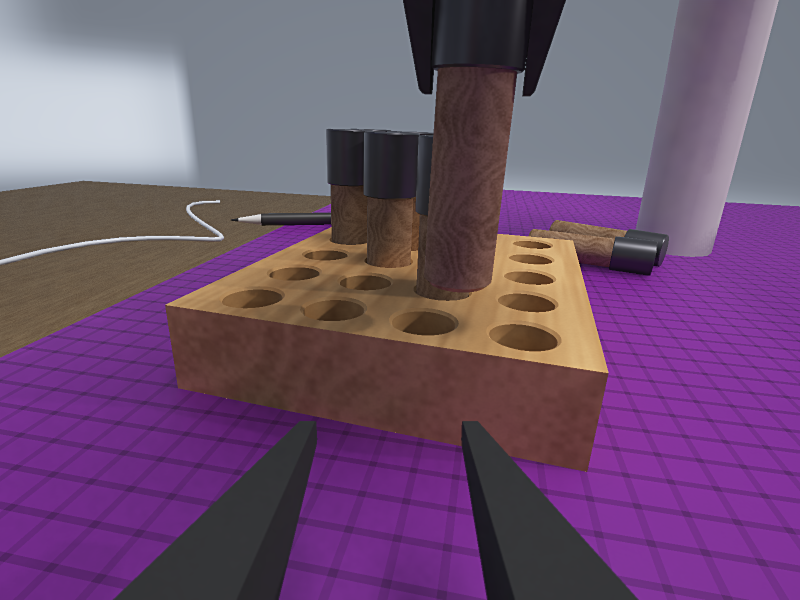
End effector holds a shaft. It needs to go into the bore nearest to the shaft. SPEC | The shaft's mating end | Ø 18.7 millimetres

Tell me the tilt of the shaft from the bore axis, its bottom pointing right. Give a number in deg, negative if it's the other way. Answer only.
-1
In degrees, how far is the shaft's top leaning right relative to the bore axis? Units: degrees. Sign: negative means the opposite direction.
+1
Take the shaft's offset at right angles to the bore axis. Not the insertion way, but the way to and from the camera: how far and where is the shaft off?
4.2 mm too close to the camera
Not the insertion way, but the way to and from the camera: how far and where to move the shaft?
4.2 mm farther from the camera
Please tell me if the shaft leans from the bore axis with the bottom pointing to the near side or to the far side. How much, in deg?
Far side, 1 deg
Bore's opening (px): (423, 320)
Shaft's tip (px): (457, 282)
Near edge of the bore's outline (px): (421, 333)
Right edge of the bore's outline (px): (455, 322)
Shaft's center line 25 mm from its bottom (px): (465, 191)
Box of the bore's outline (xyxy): [392, 308, 455, 334]
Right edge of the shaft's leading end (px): (485, 284)
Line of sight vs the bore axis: 67 deg
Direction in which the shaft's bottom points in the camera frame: [-0.04, 0.93, 0.37]
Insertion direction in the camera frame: [-0.03, 0.93, 0.35]
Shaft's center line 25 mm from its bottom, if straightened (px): (464, 191)
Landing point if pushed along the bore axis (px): (453, 328)
